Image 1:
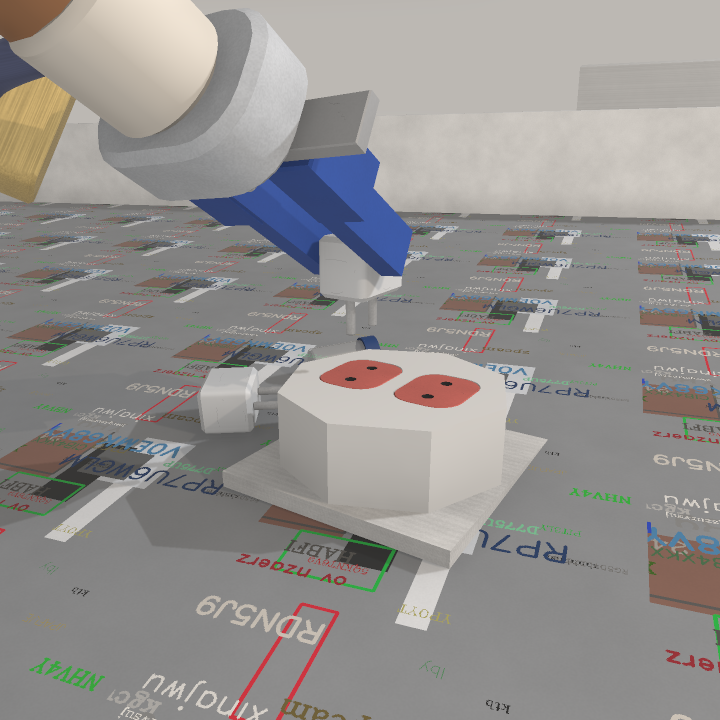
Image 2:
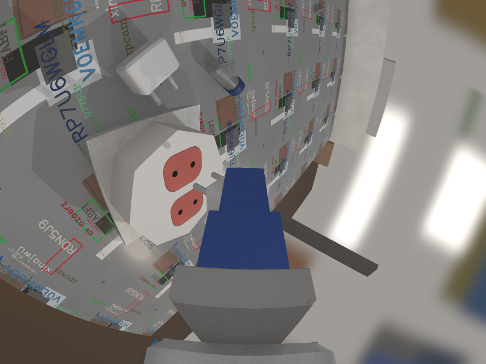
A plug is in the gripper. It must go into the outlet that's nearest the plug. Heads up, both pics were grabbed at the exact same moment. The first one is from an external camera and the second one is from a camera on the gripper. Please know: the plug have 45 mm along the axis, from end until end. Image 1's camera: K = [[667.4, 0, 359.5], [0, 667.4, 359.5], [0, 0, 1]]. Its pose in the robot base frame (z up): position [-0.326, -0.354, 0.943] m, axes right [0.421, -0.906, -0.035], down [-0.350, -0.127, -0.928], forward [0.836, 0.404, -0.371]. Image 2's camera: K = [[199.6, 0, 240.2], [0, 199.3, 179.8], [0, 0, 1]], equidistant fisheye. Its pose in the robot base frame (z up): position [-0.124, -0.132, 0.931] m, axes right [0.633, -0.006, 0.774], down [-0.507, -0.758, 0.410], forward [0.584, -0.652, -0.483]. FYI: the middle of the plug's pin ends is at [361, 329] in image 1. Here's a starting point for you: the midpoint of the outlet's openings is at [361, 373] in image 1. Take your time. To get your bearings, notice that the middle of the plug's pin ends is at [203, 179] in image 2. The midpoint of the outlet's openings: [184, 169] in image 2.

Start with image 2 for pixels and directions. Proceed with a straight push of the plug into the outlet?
Yes. It's lined up and straight, so push it straight in.
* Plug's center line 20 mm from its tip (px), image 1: [361, 288]
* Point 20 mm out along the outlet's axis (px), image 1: [361, 333]
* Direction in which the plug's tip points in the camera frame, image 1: [0.00, 0.95, 0.31]
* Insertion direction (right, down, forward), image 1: [0.00, 0.95, 0.32]
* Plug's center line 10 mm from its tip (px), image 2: [214, 184]
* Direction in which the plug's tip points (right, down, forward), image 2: [-0.82, -0.38, 0.44]
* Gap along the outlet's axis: 22 mm
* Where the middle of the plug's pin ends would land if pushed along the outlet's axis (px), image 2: [184, 169]
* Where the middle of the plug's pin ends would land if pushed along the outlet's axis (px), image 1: [361, 373]

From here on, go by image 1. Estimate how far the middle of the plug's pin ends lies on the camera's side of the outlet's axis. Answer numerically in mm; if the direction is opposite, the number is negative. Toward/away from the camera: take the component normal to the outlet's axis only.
0
